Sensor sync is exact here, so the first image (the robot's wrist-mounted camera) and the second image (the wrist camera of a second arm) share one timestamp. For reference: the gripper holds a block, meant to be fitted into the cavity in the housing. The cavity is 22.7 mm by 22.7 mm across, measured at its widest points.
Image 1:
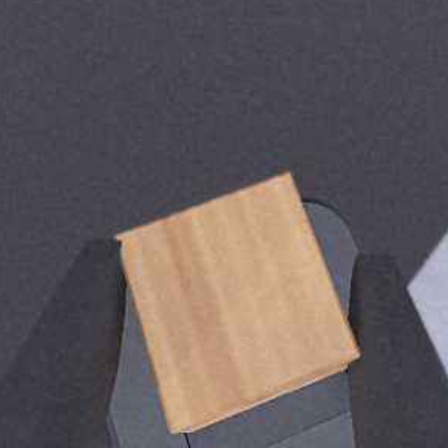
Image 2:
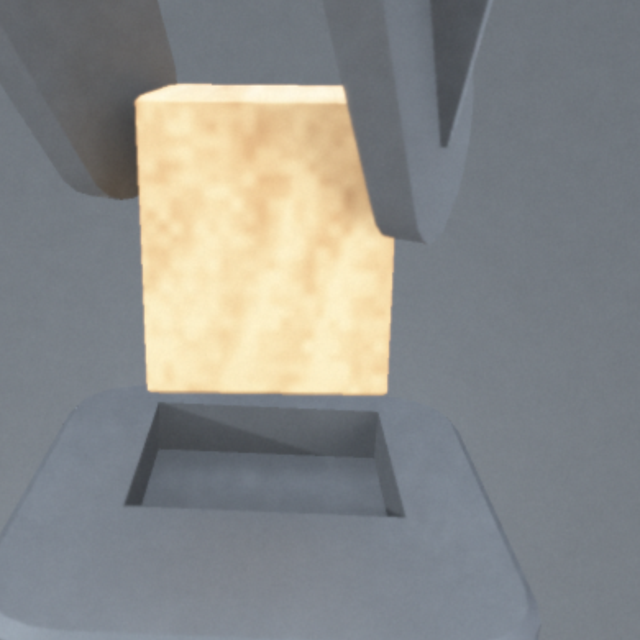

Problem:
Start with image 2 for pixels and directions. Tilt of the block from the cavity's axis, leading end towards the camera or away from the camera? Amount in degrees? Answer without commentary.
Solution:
0°
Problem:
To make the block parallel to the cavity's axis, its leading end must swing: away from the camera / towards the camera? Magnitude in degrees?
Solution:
0°
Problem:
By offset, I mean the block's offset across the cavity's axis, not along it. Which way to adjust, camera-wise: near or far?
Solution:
Near.
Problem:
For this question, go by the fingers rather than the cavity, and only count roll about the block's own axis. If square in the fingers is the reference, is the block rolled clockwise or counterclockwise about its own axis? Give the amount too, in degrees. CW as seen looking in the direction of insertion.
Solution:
counterclockwise, 23°
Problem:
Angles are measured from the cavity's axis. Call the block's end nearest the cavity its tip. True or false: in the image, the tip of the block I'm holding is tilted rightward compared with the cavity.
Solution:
True
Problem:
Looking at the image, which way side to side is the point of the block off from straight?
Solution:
Right
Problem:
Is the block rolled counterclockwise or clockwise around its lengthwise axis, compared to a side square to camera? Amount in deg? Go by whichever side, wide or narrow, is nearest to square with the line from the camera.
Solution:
clockwise, 1°
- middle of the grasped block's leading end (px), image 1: [241, 319]
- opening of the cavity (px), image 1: [250, 350]
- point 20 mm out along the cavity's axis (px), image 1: [252, 333]
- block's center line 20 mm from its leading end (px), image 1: [234, 298]
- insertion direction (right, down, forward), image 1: [-0.02, 0.45, 0.89]
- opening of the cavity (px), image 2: [267, 452]
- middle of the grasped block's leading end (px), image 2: [270, 357]
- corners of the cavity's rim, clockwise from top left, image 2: [158, 402], [378, 411], [406, 517], [123, 505]
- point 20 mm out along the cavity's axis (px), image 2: [276, 238]
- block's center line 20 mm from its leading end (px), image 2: [271, 135]
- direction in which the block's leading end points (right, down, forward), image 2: [-0.01, 0.95, 0.32]
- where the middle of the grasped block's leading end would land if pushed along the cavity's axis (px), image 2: [266, 439]
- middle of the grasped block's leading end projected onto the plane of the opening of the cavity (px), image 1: [241, 327]
